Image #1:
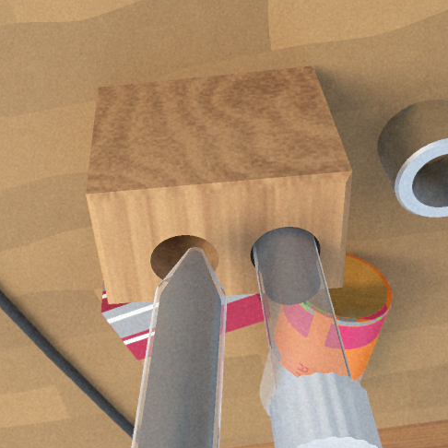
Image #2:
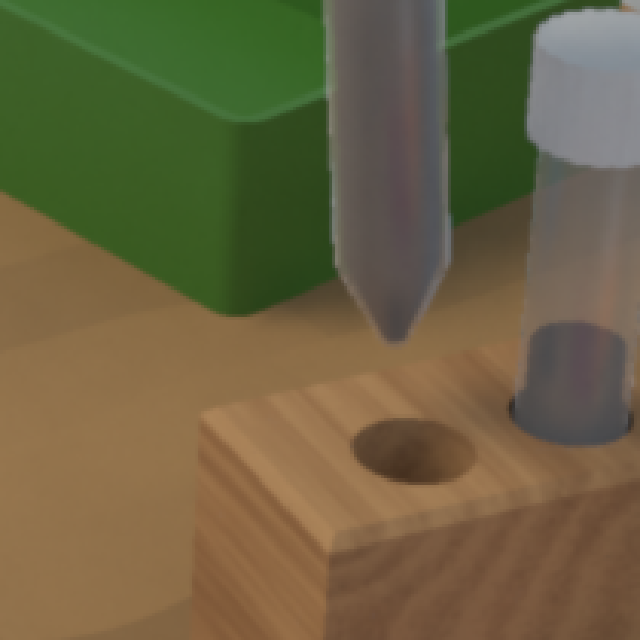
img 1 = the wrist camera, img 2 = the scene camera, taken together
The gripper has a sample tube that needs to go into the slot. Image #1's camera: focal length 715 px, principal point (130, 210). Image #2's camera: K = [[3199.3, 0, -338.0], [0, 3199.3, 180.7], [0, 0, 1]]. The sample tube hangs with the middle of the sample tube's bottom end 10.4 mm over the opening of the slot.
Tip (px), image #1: (195, 253)
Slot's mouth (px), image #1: (184, 260)
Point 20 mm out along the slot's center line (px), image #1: (187, 320)
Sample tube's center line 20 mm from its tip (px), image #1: (188, 321)
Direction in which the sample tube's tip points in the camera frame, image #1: [0.14, -0.66, 0.74]
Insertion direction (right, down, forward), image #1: [0.02, -0.63, 0.78]
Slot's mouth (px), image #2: (414, 450)
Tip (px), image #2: (394, 340)
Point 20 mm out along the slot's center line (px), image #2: (424, 326)
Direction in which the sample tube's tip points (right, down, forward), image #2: [0.15, 0.83, 0.53]
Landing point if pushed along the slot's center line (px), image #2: (389, 403)
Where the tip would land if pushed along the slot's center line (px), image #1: (193, 223)
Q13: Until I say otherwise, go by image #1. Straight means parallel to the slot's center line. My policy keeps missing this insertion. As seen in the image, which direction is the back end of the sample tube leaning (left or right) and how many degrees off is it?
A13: Left, 7.1 degrees
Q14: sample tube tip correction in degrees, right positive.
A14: -7.1
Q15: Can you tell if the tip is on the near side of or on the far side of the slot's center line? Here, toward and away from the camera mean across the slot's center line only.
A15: Near side
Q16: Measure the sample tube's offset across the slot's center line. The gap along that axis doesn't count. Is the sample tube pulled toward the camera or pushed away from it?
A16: pulled
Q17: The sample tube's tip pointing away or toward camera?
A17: toward
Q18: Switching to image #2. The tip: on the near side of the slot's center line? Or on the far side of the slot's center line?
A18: Far side
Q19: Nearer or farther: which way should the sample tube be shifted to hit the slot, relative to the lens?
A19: Nearer
